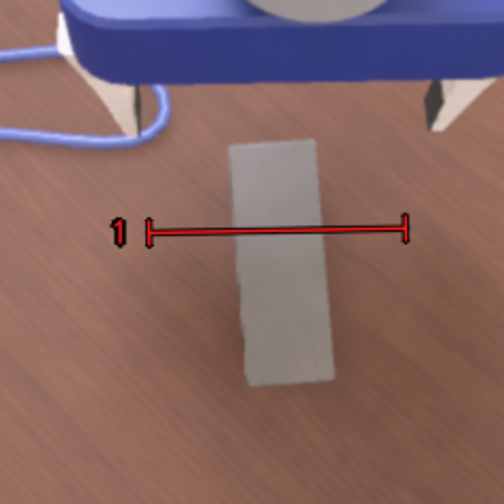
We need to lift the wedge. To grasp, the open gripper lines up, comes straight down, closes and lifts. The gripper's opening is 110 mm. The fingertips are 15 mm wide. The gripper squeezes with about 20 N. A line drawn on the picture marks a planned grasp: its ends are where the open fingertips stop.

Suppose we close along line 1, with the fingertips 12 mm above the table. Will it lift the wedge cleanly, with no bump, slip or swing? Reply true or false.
true
